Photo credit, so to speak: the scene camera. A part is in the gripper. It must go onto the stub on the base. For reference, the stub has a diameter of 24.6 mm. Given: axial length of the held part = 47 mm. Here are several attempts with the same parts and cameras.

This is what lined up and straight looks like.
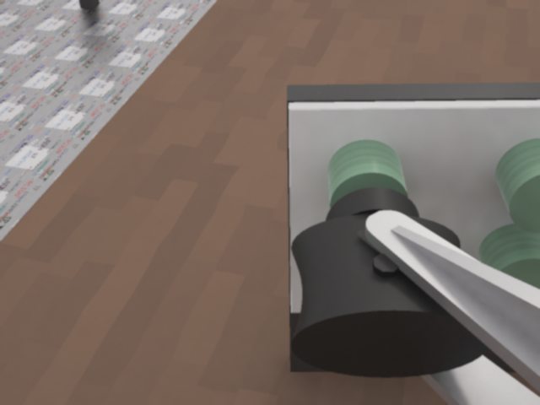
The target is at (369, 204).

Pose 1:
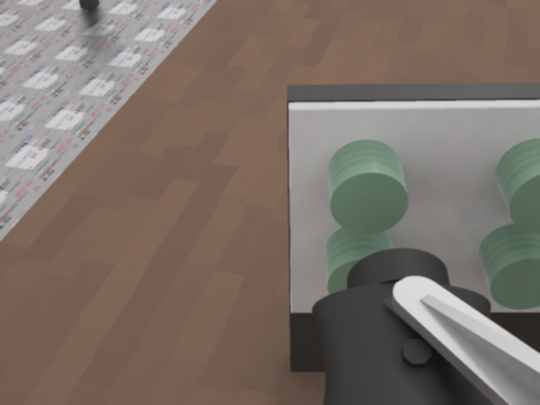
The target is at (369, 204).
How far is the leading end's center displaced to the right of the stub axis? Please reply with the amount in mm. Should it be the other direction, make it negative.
4.6
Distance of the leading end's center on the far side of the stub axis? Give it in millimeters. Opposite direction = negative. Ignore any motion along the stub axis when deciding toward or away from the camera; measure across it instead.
5.6
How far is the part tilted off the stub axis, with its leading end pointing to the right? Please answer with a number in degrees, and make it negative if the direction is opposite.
2
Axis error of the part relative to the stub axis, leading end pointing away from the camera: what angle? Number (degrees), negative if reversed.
-10
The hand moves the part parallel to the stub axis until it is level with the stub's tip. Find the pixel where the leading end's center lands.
(385, 215)
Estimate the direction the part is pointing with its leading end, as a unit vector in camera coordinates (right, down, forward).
[0.01, -0.74, 0.68]

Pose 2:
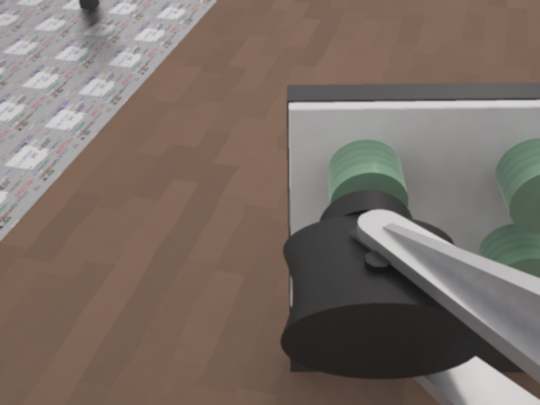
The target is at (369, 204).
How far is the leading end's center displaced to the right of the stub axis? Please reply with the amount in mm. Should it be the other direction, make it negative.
-2.2
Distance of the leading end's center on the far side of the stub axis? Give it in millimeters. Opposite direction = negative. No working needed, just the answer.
-0.9
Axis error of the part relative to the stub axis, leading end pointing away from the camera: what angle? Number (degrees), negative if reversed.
5
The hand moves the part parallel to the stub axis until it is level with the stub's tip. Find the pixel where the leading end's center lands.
(361, 203)
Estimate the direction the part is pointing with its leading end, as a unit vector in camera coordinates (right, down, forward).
[0.03, -0.54, 0.84]

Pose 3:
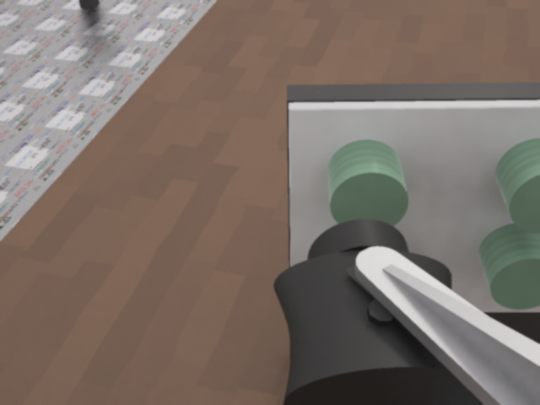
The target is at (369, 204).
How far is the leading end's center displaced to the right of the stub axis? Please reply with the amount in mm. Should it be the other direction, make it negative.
-5.4
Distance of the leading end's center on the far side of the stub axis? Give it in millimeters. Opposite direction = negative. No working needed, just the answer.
-2.1
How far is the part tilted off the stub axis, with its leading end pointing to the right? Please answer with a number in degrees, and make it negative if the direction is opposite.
-4
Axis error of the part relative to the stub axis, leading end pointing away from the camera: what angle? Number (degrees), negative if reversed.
-4
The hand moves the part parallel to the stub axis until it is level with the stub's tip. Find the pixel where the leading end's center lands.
(351, 201)
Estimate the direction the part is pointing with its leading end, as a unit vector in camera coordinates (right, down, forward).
[-0.06, -0.65, 0.76]

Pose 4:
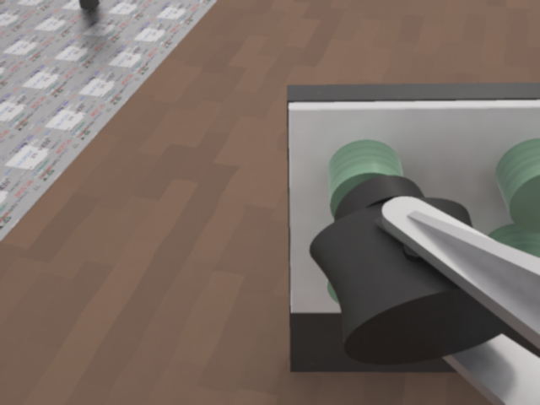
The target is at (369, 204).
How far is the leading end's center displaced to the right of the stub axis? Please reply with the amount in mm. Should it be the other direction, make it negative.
2.6
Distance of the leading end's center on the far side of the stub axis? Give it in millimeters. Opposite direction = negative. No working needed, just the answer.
-1.0
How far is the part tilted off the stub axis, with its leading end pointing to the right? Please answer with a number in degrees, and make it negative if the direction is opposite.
-12
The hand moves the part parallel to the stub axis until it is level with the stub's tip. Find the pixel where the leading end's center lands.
(377, 200)
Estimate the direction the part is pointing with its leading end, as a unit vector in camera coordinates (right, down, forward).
[-0.19, -0.60, 0.78]

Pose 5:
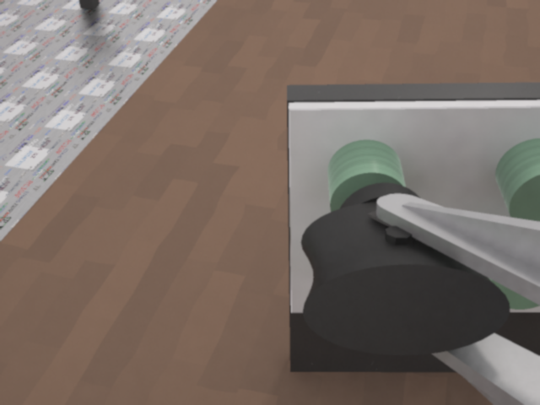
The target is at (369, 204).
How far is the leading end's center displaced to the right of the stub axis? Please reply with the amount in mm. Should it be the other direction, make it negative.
2.9
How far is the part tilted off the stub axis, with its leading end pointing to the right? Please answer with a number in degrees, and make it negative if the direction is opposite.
-3
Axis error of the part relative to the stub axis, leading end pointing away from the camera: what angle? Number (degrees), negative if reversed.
14
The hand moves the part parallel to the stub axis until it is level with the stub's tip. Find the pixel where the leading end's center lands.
(378, 203)
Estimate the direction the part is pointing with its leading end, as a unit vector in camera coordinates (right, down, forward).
[0.03, -0.39, 0.92]

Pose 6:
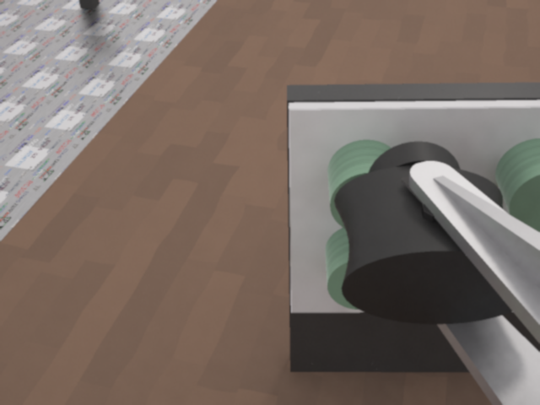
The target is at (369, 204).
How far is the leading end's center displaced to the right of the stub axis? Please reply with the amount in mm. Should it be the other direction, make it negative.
14.6
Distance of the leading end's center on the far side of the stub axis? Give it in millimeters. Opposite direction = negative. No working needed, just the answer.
-6.3
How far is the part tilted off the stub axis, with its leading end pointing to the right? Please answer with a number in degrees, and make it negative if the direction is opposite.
0
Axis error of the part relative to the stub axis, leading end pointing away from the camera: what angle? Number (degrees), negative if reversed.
1
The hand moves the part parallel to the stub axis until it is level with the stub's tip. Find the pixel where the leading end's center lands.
(412, 179)
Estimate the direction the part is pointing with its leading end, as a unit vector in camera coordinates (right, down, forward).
[0.02, -0.60, 0.80]

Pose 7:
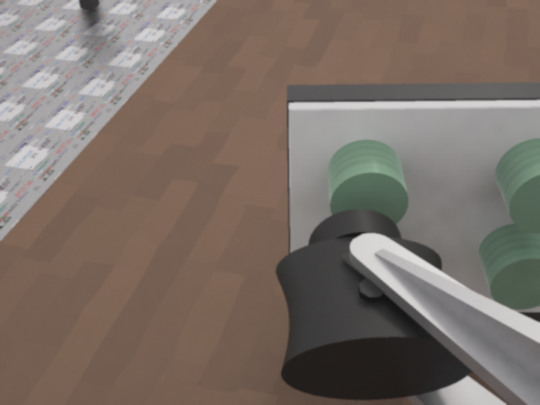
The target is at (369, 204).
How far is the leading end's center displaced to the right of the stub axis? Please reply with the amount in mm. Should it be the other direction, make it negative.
-6.1
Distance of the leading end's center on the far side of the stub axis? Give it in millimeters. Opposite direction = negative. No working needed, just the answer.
5.4
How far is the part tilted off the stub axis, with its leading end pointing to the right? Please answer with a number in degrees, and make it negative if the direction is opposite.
-3
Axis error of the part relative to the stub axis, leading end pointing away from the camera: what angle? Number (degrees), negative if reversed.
-1
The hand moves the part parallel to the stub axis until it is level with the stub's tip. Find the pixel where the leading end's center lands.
(351, 219)
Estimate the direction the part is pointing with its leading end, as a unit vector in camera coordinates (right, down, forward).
[-0.03, -0.62, 0.78]
